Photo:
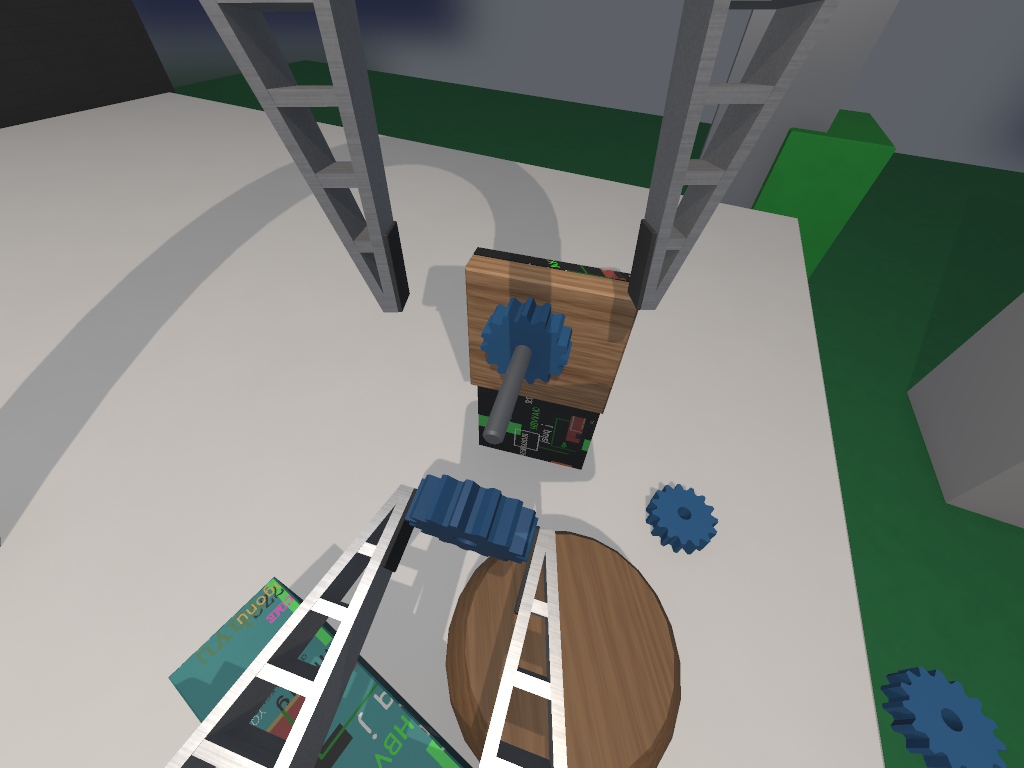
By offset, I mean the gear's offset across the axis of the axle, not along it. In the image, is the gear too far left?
No

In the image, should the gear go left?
Yes

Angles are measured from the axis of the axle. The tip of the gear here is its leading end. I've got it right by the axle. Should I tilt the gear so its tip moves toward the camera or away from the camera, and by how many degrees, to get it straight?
Tip away from the camera, 12°

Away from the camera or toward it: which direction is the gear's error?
Away from the camera.

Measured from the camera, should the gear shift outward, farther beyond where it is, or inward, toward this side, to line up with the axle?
Inward
